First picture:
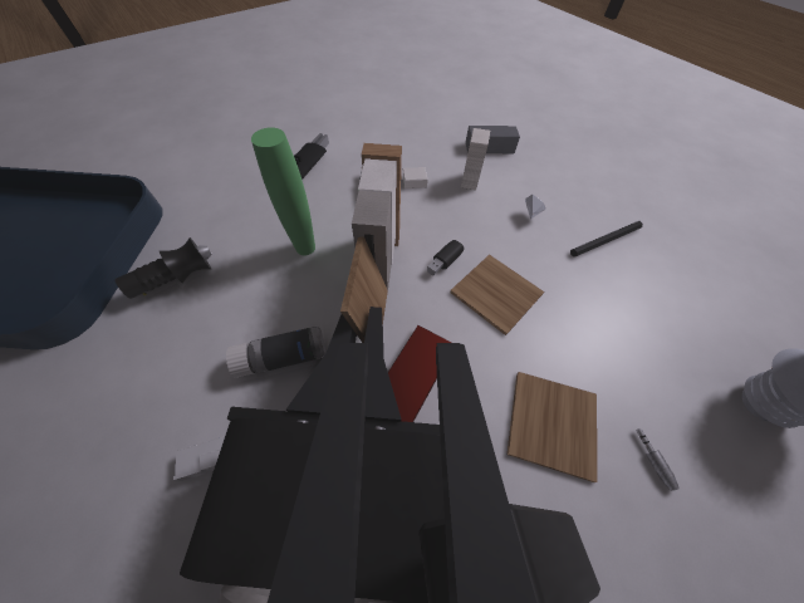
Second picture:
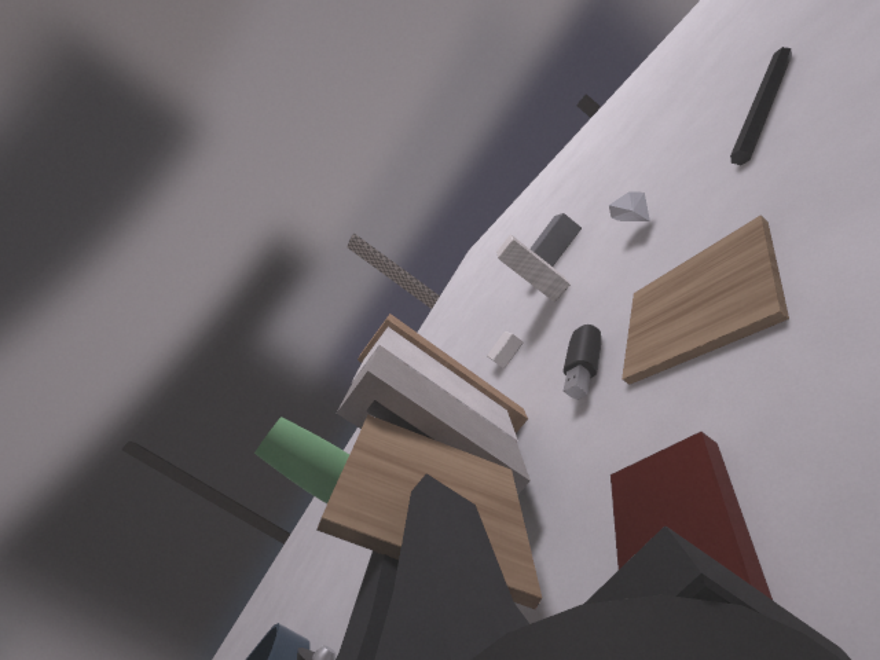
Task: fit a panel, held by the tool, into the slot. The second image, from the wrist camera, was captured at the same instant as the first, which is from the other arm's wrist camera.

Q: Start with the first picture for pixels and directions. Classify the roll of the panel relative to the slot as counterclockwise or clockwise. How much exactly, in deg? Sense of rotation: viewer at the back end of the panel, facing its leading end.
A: 15° counterclockwise
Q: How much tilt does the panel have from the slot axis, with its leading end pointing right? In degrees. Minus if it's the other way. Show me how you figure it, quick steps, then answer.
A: Leading end at [374, 266]
50 mm back along its center line: [361, 333]
If it were straight, that would be at [363, 335]
The difference has a component of 1.6 px left
At about 1.76 px/mm, that's 1.6 / 1.76 = 0.9 mm
Its back end leans asin(0.9 / 50) = 1° that way, so its leading end points right
=> 1
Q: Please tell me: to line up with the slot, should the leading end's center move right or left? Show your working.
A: Leading end at [374, 266], slot at [371, 264]
Gap along the axis ≈ 1.7 mm
Pushed straight in, it lands at [374, 264]
Its miss has a component of 3.2 px right
Scale that way ≈ 1.53 px/mm
Offset = 3.2 / 1.53 = 2.1 mm
=> Left
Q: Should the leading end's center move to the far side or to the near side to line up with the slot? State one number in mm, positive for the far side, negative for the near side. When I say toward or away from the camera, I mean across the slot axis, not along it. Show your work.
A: The first picture: leading end at [374, 266], slot at [371, 264]
The second picture: leading end at [438, 446], slot at [435, 448]
Let g be the gap along the axis, d the offset away from the first picture's camera, and s the offset to the right in the first picture
s ≈ 2.1 mm
In the first picture it looks 1.1 mm out along the axis: 0.79 g + 0.61 d = 1.1
In the second picture it looks 1.2 mm across the axis (right is positive): 0.72 d + 0.7 s = 1.2
Solving: g = 1.7 mm, d = -0.4 mm
=> 0.4
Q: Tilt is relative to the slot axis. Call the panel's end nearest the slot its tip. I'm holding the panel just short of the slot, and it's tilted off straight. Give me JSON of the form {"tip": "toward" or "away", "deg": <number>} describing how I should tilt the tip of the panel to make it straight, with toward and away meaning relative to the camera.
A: {"tip": "toward", "deg": 2}
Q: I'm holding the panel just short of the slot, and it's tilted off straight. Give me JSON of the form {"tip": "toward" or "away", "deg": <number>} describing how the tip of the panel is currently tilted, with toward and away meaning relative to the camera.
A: {"tip": "away", "deg": 2}
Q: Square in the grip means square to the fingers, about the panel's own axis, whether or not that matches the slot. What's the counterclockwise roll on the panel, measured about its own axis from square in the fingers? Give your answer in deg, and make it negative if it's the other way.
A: 14
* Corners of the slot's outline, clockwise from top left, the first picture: [364, 234], [373, 234], [377, 288], [369, 287]
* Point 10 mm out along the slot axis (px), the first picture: [369, 276]
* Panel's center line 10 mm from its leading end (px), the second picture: [437, 462]
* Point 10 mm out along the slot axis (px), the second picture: [434, 464]
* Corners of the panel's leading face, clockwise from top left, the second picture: [367, 414], [511, 469], [506, 478], [364, 423]
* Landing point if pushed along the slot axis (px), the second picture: [438, 444]
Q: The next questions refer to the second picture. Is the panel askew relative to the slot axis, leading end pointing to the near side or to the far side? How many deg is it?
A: 0°
